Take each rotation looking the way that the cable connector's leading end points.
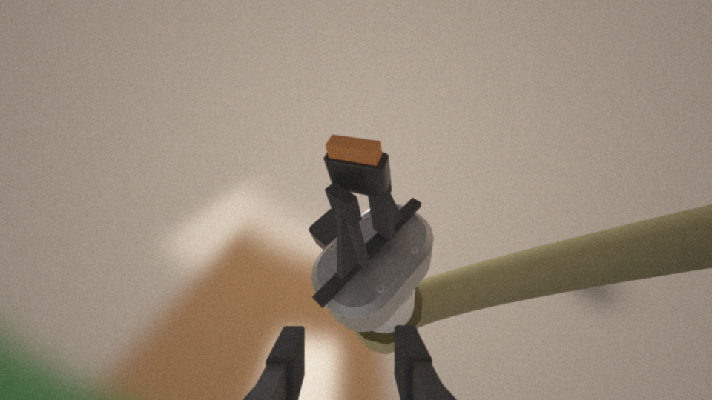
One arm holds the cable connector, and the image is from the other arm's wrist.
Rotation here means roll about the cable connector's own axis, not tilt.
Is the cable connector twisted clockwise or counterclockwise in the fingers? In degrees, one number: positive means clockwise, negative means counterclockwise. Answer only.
23

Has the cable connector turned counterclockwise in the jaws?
no
